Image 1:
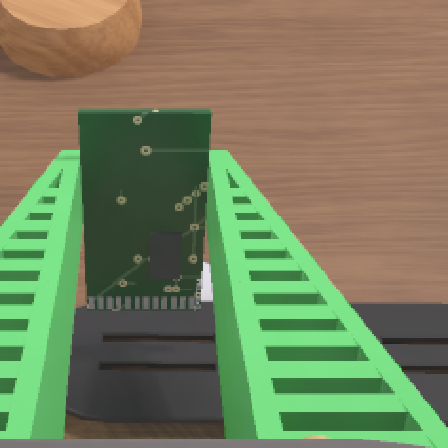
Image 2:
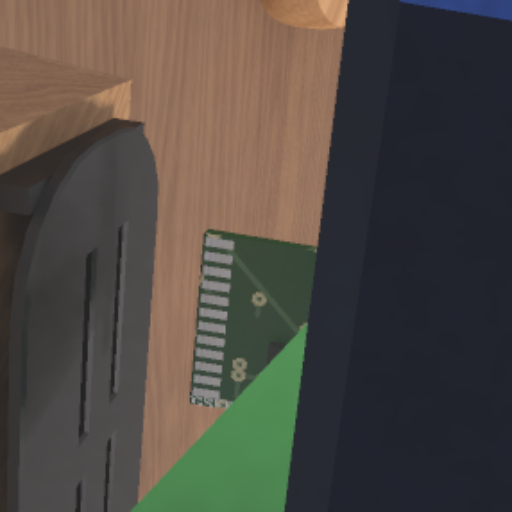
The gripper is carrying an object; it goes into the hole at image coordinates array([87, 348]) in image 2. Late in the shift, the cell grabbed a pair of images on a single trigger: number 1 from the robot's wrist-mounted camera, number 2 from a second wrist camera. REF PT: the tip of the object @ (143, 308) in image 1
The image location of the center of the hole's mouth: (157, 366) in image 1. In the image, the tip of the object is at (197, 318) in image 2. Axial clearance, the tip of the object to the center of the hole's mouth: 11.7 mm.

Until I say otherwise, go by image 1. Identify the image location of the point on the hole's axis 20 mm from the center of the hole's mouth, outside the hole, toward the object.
(158, 295)
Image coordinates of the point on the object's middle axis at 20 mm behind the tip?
(144, 236)
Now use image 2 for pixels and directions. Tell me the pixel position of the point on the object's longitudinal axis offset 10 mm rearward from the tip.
(272, 330)
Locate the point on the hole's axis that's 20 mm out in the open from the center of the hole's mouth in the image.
(248, 370)
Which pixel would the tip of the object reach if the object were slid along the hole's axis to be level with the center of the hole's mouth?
(108, 305)
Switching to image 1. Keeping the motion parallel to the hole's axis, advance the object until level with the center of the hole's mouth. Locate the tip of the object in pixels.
(143, 348)
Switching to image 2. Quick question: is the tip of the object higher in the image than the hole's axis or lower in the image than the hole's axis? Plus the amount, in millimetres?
6 mm higher
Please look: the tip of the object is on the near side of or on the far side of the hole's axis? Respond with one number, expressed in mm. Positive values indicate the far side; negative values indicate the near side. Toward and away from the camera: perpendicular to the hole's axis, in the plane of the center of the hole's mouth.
3
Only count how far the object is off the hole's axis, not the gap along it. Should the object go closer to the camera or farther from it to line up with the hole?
Closer
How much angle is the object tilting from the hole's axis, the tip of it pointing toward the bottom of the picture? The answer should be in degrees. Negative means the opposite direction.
-1
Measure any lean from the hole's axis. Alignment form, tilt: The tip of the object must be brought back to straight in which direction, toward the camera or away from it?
The tip must be brought back 2° toward the camera.
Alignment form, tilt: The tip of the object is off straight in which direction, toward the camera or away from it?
The tip is off straight by 2° away from the camera.
